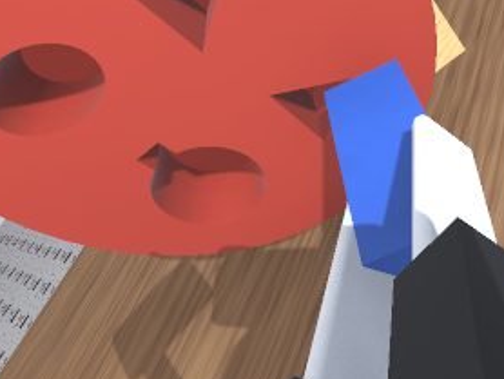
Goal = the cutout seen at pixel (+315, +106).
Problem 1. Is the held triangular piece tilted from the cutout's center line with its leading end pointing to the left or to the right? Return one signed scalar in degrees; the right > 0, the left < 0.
2
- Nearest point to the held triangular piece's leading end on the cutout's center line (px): (317, 111)

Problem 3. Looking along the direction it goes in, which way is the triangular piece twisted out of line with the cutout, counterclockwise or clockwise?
It's twisted 16° counterclockwise out of line.

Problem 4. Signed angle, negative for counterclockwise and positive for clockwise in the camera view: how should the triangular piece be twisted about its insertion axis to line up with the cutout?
16°
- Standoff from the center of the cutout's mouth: 4.1 mm
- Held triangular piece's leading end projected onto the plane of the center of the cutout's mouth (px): (366, 88)

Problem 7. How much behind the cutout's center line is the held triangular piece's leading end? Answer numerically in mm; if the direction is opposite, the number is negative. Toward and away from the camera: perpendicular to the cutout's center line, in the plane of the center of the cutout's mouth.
-0.2

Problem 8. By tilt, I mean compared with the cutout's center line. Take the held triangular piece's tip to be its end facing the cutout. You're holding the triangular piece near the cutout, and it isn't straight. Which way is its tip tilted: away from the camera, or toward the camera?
away
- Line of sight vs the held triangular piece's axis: 32°
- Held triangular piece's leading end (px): (368, 93)
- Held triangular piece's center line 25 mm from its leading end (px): (380, 123)
